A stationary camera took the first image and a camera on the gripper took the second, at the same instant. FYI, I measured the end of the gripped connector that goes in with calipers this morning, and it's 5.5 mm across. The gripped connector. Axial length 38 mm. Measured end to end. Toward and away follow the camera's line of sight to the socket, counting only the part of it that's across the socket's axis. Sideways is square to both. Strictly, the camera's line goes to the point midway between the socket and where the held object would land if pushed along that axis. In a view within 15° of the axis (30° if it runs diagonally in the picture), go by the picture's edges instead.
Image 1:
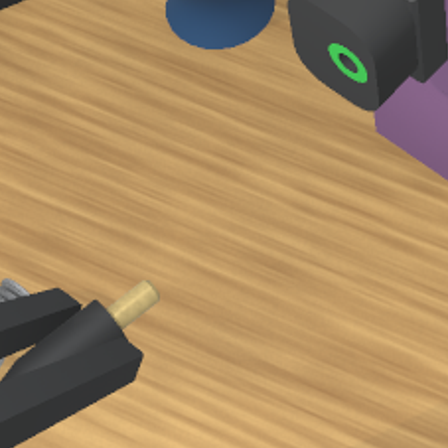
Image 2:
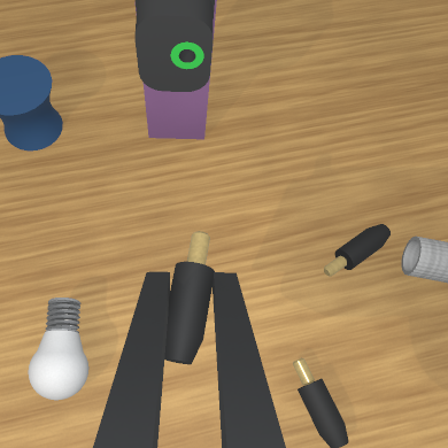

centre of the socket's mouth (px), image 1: (348, 63)
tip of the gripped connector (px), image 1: (154, 287)
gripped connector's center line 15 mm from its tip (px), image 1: (96, 333)
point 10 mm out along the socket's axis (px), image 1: (318, 92)
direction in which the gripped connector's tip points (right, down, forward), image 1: [0.75, -0.57, 0.34]
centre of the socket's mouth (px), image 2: (187, 56)
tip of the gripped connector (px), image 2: (201, 233)
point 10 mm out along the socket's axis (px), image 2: (186, 79)
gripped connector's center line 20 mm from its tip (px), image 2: (189, 298)
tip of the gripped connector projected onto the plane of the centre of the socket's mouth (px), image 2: (201, 57)
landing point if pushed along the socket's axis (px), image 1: (365, 75)
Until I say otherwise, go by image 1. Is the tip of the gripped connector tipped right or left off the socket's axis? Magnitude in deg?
7 degrees right
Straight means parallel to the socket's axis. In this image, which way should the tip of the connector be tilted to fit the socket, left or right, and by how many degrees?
Left, 7 degrees
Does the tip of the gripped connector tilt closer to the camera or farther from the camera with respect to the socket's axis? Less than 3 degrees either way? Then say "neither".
closer
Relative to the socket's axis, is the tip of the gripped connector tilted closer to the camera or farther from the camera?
closer
